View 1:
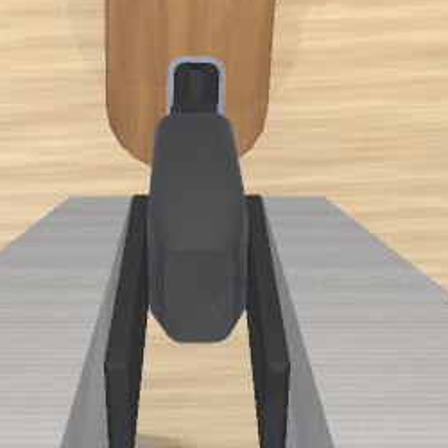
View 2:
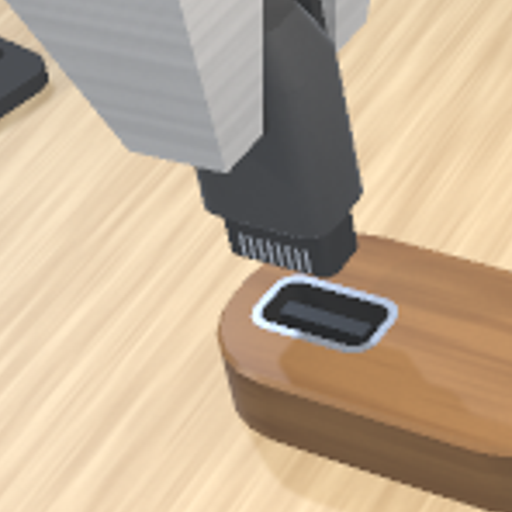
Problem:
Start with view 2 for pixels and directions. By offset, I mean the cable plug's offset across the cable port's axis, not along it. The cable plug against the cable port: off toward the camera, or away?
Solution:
away
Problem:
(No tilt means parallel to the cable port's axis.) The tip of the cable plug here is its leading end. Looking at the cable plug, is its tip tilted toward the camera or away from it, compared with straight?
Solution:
away
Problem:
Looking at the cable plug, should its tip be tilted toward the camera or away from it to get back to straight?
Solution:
toward
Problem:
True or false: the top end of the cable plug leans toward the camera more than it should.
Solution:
True
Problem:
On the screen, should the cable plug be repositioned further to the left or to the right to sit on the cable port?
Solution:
It should be repositioned further to the right.
